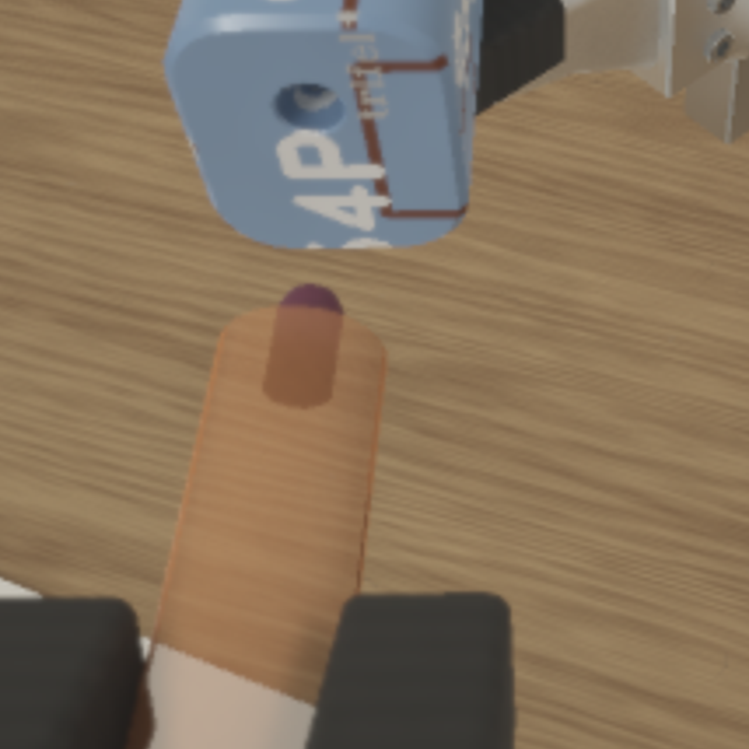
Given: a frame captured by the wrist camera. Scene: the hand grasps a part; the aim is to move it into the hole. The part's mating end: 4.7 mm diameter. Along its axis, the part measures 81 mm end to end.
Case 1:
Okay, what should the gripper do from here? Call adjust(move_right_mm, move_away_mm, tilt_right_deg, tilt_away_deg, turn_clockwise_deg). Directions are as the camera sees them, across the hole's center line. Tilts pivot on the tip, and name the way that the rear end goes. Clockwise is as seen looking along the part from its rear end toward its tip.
adjust(-2.8, -3.0, 0, 0, 0)
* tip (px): (313, 298)
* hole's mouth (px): (309, 109)
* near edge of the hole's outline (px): (313, 86)
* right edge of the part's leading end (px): (338, 302)
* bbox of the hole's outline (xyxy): [275, 85, 344, 133]
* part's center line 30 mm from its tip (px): (240, 727)
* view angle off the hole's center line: 47°
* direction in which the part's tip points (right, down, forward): [-0.01, -0.75, 0.66]
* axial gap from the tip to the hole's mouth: 1.58 cm
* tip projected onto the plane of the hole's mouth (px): (340, 141)
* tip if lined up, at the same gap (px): (278, 268)
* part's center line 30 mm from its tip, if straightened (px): (240, 727)
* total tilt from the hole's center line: 0°
